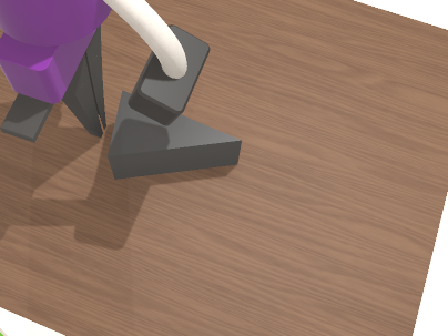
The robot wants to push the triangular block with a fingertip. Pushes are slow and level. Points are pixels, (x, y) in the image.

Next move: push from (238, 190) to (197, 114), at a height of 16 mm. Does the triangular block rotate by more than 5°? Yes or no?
Yes
